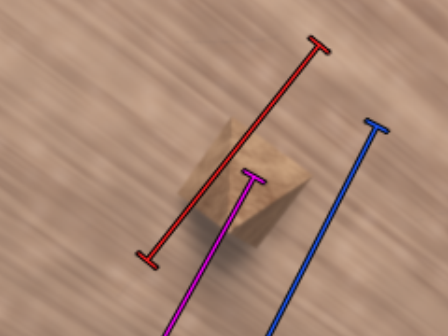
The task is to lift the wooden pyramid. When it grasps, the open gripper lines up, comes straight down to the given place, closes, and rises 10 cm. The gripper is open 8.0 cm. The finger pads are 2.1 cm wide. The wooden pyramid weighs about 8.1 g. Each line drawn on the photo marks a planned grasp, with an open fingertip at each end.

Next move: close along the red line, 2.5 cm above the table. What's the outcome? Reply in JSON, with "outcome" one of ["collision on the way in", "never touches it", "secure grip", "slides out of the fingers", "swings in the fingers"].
{"outcome": "secure grip"}
